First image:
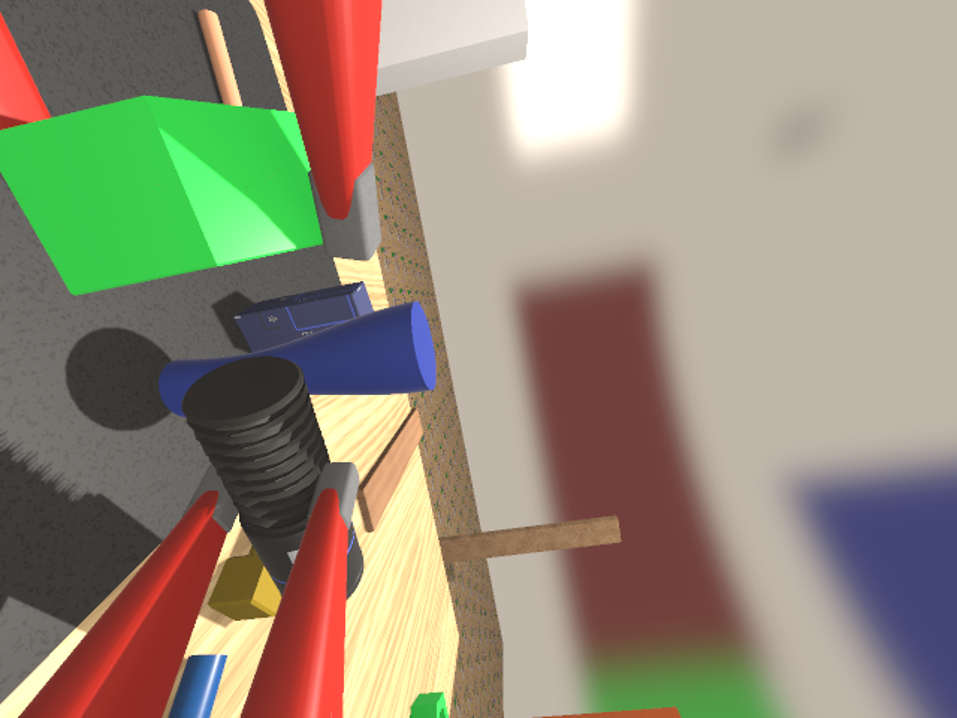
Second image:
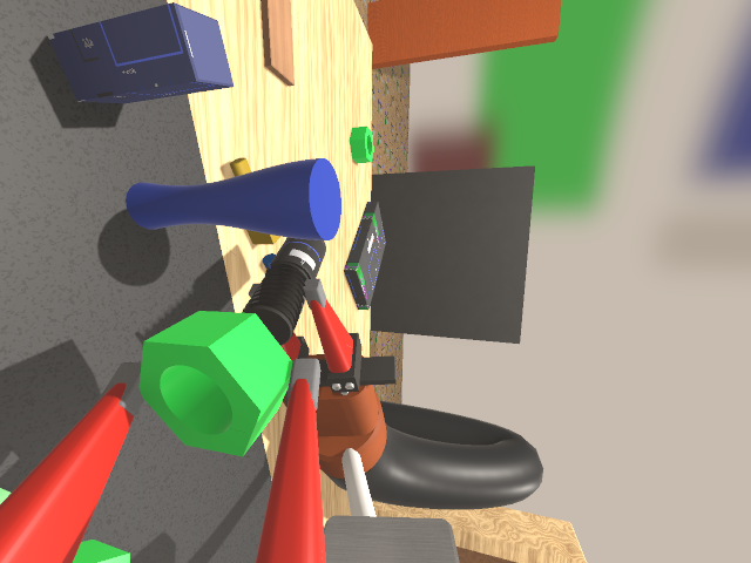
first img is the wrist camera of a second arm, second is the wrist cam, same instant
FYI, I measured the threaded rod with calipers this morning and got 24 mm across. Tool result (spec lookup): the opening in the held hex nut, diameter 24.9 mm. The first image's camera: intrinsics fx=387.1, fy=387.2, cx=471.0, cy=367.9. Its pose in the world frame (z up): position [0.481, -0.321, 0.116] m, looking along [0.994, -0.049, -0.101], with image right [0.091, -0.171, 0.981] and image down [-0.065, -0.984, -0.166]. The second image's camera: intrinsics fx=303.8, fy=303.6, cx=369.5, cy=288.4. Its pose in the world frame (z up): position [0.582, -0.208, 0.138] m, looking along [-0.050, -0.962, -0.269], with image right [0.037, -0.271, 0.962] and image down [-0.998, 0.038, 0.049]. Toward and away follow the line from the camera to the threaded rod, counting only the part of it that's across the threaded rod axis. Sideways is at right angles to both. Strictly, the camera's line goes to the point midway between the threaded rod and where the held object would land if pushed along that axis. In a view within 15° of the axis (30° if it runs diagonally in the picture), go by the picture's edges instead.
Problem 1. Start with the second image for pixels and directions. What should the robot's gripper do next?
Tilt the held hex nut's rear end 17° right and 4° to the far side, pivoting on its leading end. Shift the held hex nut 2.5 mm right and 5.7 mm to the far side. Then push it straight on.
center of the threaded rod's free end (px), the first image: [244, 384]
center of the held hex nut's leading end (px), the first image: [224, 264]
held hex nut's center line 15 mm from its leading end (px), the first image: [187, 177]
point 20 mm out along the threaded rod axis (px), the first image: [207, 297]
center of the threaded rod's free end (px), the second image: [265, 328]
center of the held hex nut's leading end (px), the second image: [240, 361]
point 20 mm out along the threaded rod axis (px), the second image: [246, 364]
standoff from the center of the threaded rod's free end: 23.9 mm
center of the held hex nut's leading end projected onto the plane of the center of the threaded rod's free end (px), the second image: [263, 317]
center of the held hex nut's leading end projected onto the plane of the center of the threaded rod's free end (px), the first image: [263, 368]
